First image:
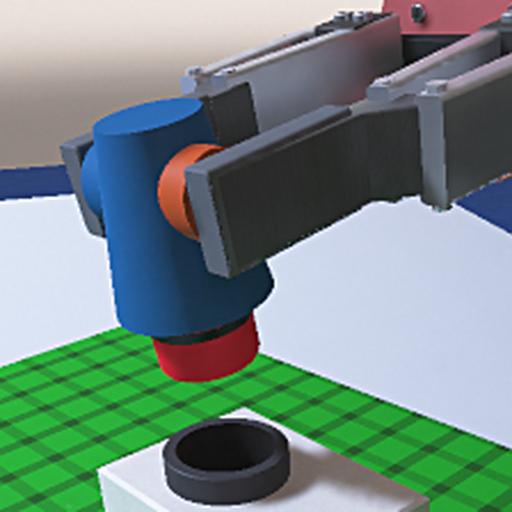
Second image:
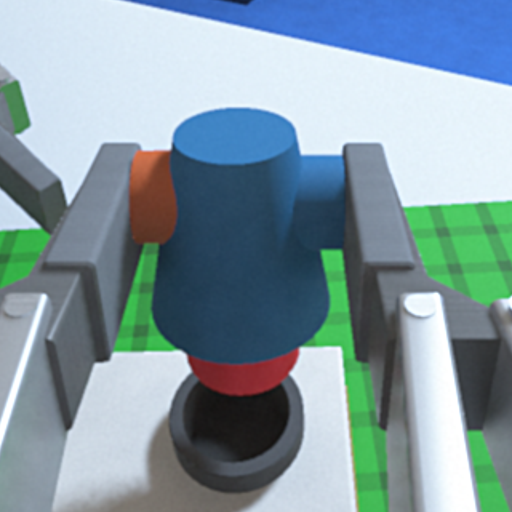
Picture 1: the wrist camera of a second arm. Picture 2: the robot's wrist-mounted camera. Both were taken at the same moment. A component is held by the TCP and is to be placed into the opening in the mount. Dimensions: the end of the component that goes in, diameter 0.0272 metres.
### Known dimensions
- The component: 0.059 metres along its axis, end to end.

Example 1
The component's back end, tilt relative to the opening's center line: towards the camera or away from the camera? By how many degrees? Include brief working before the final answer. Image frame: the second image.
If it were straight, the component would be seen about 35° from end-on
It's seen about 45° from end-on
Its back end leans 45 - 35 = 10° away from the camera, so its bottom points towards the camera
So: 10° away
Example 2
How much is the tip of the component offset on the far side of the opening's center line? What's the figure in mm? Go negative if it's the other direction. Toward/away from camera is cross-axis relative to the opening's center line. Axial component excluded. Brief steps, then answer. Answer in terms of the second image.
The second image: bottom at (243, 352), opening at (236, 410)
The first image: bottom at (211, 356), opening at (226, 446)
Let g be the gap along the axis, d the offset away from the second image's camera, and s the offset to the right in the second image
s ≈ 3.4 mm
In the second image it looks 12.6 mm out along the axis: 0.52 g + 0.86 d - 0.01 s = 12.6
In the first image it looks 23.8 mm out along the axis: 0.88 g - 0.34 d + 0.34 s = 23.8
Solving: g = 25.5 mm, d = -0.7 mm
So: -0.7
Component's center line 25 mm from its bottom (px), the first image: (187, 266)
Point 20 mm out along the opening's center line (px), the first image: (220, 380)
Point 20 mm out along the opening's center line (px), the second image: (230, 365)
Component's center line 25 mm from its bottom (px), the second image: (240, 269)
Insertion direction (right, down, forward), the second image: [0.03, 0.78, 0.63]
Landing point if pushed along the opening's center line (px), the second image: (249, 410)
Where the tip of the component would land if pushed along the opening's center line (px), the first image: (218, 442)
